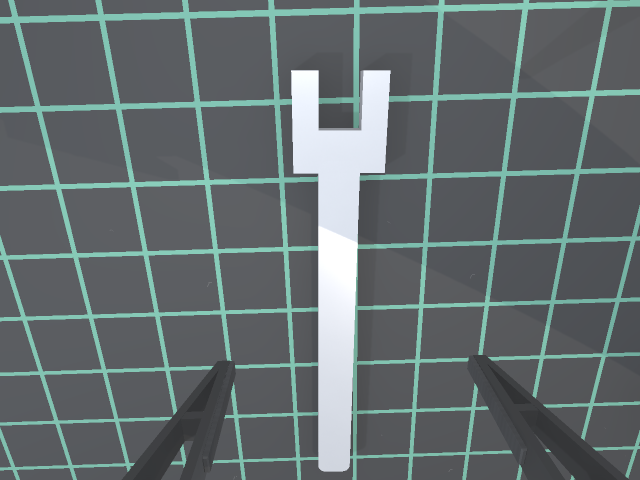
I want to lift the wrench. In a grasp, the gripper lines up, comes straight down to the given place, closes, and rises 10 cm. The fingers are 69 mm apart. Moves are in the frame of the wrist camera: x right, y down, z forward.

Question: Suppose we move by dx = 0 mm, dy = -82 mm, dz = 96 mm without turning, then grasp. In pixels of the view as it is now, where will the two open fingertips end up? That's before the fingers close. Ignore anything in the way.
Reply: (272, 154) and (403, 152)

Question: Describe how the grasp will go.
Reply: It swings in the fingers, since they grip too far from its center of mass.
